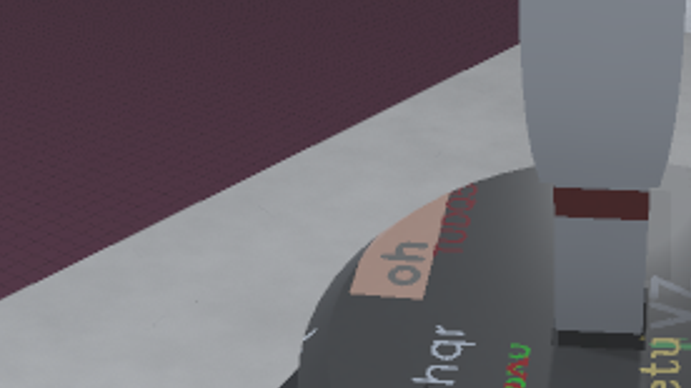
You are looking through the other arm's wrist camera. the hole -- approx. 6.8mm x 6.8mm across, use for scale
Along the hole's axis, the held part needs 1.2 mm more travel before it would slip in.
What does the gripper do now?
It's lined up and straight, so push it straight in.
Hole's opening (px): (600, 316)
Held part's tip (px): (600, 304)
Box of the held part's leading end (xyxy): [555, 274, 644, 335]
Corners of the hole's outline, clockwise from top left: (557, 283), (647, 287), (645, 350), (550, 345)
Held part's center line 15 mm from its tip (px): (604, 135)
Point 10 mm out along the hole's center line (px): (603, 209)
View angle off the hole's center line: 47°
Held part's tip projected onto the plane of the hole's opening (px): (600, 316)
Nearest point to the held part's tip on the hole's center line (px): (600, 304)
